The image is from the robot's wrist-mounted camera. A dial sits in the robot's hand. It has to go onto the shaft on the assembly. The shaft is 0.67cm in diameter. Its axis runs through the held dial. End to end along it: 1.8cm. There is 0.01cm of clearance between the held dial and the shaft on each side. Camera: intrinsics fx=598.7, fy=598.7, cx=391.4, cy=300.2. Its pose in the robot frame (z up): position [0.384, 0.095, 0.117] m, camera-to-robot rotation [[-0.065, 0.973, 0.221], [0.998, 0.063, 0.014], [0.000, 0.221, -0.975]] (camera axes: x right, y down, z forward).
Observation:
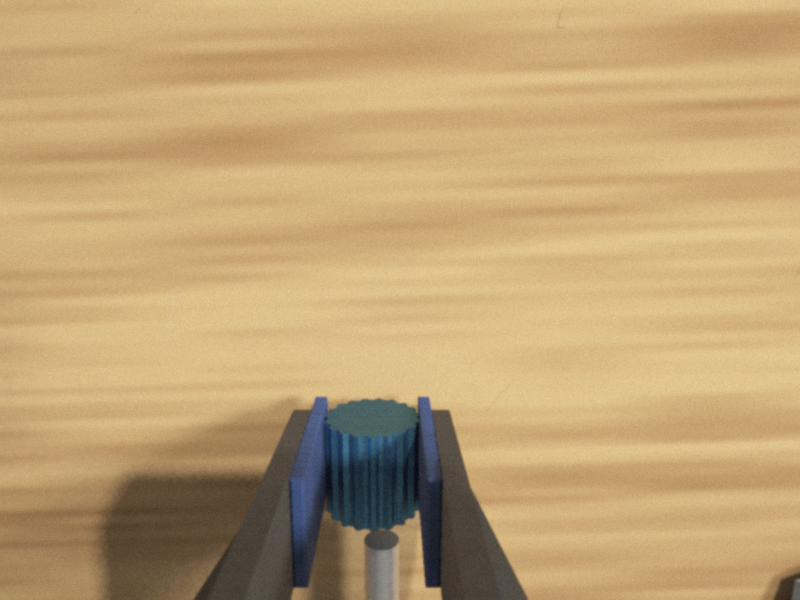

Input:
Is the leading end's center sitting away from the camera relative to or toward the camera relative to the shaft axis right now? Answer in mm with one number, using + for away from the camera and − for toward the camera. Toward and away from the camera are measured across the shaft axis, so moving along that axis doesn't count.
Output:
+1.1
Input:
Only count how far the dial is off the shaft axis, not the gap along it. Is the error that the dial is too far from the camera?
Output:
Yes
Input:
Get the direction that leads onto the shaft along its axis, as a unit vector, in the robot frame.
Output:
[1.00, 0.06, 0.00]
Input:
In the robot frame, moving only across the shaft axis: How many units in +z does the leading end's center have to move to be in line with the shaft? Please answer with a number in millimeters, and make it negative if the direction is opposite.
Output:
+1.0
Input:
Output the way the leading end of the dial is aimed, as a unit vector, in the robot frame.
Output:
[1.00, 0.06, 0.00]
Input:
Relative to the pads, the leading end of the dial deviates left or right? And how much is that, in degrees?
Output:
0 degrees
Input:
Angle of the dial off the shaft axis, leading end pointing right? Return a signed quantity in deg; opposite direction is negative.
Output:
0
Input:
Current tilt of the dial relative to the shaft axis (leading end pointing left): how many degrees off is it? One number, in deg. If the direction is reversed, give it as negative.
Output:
0
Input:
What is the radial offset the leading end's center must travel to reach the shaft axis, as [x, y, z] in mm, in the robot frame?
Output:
[-0.1, 1.6, 1.0]
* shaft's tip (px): (381, 539)
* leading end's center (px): (373, 504)
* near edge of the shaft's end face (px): (381, 550)
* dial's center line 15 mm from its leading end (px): (372, 430)
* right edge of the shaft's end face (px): (399, 539)
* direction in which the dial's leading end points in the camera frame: [0.00, 0.98, 0.22]
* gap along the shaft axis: 6.9 mm
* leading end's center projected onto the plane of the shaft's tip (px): (373, 536)
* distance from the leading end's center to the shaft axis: 1.9 mm
